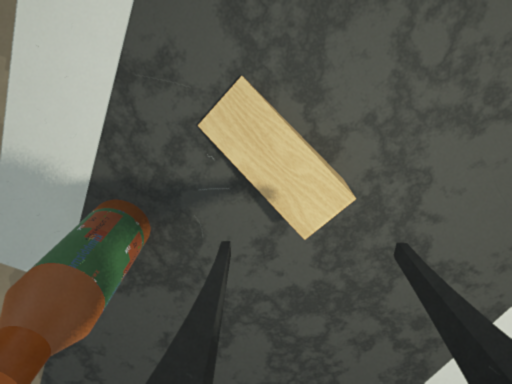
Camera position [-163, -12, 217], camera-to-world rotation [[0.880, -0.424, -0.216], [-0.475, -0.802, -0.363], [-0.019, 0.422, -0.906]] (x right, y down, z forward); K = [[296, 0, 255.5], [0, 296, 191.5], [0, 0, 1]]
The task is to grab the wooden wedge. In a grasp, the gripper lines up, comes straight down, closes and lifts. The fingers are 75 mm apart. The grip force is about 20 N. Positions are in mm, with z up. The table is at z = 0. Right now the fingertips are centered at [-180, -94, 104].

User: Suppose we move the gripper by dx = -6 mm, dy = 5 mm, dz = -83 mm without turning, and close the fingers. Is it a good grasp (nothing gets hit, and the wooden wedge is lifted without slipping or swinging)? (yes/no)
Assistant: no

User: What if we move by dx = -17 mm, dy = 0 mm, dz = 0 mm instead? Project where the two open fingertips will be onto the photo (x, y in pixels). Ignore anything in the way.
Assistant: [199, 261] and [358, 263]

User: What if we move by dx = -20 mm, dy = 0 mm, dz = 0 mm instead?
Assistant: [194, 263] and [353, 264]

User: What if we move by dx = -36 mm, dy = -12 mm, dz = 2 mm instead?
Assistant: [180, 295] and [331, 297]

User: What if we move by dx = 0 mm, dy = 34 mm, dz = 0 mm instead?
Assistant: [189, 187] and [369, 188]
